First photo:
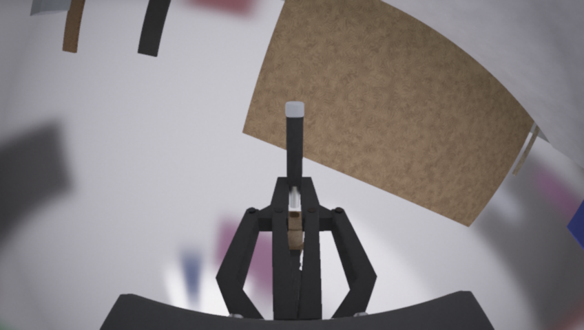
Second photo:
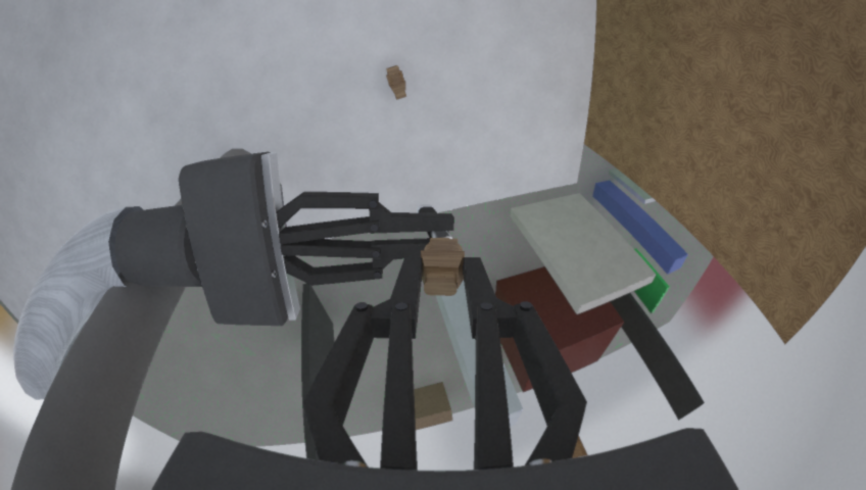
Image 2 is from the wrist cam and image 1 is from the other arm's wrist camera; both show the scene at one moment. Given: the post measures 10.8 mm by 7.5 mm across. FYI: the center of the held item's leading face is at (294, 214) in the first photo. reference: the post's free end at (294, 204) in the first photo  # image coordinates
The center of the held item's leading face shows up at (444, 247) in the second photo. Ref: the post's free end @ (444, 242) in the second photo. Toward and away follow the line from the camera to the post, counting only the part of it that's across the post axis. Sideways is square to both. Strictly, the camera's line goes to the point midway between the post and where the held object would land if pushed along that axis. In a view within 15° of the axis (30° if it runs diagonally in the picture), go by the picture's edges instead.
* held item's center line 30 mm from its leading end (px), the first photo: (292, 247)
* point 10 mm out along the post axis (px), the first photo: (294, 214)
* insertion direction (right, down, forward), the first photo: [0.00, -0.91, -0.42]
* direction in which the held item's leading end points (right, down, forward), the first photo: [0.04, -0.98, -0.18]
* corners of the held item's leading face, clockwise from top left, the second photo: (430, 237), (458, 238), (457, 257), (430, 257)
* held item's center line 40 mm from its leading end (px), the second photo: (440, 282)
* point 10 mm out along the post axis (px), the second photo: (448, 248)
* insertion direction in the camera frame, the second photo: [-0.18, -0.36, 0.92]
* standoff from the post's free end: 8 mm
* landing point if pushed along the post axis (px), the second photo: (441, 242)
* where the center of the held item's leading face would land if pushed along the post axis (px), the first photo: (294, 205)

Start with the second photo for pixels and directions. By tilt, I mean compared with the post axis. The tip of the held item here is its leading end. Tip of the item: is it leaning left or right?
Right.

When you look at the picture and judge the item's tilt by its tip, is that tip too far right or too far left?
The tip is too far right.

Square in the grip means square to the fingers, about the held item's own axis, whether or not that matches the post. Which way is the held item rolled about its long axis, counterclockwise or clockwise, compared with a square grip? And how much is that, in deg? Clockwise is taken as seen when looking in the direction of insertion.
0°

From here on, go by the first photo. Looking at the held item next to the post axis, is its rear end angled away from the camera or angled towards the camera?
towards

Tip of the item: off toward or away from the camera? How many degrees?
Away, 14°
